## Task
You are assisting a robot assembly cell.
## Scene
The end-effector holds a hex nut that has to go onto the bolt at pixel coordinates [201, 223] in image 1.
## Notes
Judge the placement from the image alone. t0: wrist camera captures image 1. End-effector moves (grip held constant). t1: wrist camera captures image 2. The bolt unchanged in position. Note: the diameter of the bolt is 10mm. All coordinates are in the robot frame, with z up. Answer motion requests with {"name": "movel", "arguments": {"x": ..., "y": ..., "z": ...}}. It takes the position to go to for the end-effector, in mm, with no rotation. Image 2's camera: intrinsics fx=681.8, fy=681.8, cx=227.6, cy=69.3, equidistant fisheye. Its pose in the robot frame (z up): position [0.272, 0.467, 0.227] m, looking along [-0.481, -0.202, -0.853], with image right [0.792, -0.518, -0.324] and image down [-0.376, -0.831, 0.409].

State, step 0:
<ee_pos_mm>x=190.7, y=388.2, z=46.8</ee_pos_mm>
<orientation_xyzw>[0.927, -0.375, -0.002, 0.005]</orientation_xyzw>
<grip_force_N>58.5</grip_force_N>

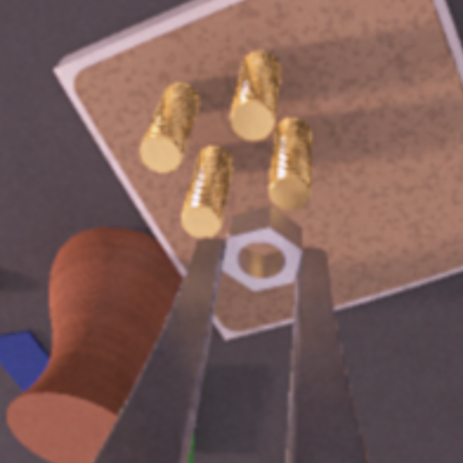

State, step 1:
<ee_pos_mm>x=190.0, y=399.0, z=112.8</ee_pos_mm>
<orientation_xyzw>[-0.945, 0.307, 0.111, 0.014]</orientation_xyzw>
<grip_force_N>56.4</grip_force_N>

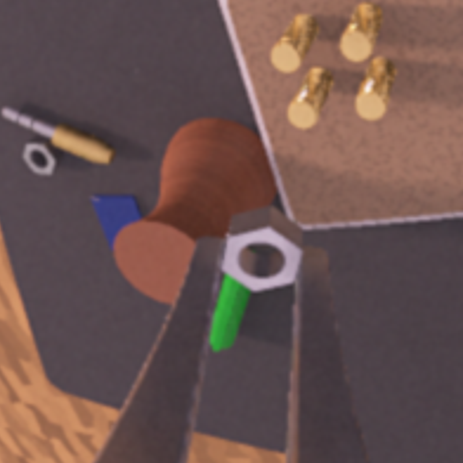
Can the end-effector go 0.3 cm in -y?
{"name": "movel", "arguments": {"x": 190.0, "y": 396.0, "z": 112.8}}
